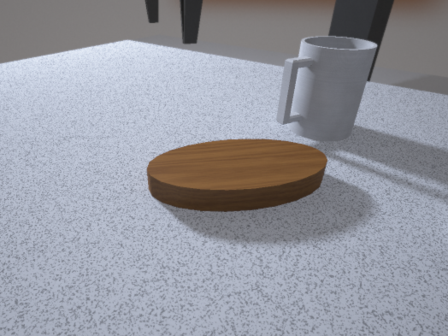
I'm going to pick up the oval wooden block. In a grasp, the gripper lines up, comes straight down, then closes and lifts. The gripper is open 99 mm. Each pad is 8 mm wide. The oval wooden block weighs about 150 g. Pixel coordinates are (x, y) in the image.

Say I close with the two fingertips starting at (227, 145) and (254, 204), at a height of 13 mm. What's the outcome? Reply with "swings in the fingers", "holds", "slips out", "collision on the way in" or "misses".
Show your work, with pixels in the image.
Way in: clear.
The fingers overlap it by 9 mm from their tips.
Width at the pads: 85 mm
Once gripped, the pads press on it head-on.
Weight: about 150 g
Center of mass: (238, 171), 3 mm horizontally from the middle of where it's gripped
The pads can hold that.
Answer: holds
